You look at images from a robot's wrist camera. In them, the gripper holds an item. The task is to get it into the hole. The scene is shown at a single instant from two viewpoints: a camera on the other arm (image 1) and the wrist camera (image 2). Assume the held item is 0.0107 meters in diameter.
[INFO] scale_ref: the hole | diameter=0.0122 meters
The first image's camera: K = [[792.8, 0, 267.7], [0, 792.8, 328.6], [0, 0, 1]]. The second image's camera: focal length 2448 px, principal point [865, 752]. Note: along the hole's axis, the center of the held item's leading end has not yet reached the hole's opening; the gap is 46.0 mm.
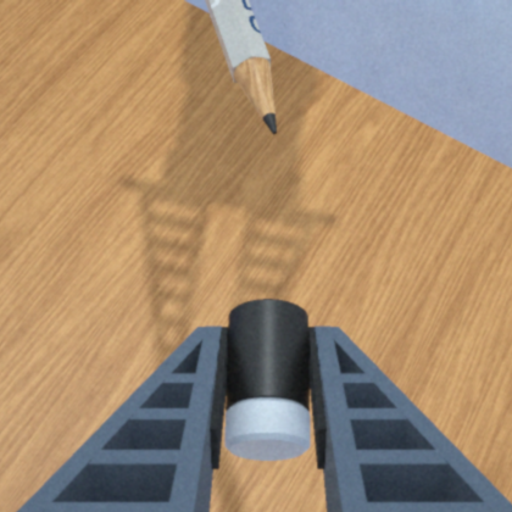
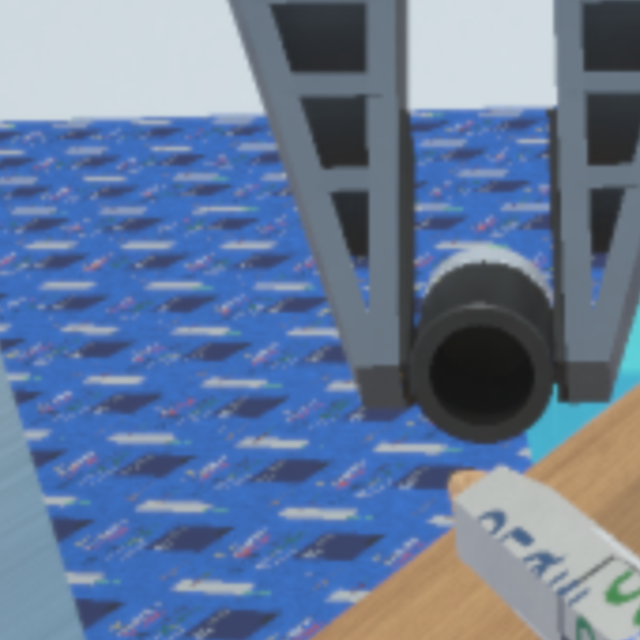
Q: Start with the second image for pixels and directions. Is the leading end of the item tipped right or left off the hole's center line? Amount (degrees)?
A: left, 16°
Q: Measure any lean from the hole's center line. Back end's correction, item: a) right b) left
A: b
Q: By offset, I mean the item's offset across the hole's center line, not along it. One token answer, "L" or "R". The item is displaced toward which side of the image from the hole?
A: L
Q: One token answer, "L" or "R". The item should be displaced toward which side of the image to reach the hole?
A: R
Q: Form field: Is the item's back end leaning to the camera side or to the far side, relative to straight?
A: The back end leans 7° to the camera side.
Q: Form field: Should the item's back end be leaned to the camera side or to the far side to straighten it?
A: The back end should be leaned 7° to the far side.
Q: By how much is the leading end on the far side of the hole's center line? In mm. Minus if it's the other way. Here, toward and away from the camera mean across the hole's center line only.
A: -3
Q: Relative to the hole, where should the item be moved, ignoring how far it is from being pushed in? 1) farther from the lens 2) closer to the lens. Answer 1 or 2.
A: 1
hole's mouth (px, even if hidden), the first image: [268, 316]
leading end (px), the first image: [274, 133]
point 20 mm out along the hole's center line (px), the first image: [268, 235]
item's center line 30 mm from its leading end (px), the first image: [238, 34]
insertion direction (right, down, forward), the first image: [-0.01, 0.91, -0.42]
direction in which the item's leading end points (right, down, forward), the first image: [0.30, 0.90, -0.33]
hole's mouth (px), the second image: [482, 375]
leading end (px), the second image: [452, 476]
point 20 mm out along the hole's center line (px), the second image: [476, 427]
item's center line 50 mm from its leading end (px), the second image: [610, 614]
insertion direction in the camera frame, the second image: [-0.11, -0.42, 0.90]
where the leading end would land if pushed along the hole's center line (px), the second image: [469, 349]
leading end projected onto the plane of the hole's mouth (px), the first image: [274, 309]
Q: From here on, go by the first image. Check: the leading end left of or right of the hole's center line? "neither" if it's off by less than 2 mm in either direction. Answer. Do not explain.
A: neither
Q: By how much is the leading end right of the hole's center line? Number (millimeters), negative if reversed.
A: 1
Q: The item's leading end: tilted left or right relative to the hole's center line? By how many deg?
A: right, 17°
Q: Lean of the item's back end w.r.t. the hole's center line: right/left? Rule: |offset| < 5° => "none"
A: left
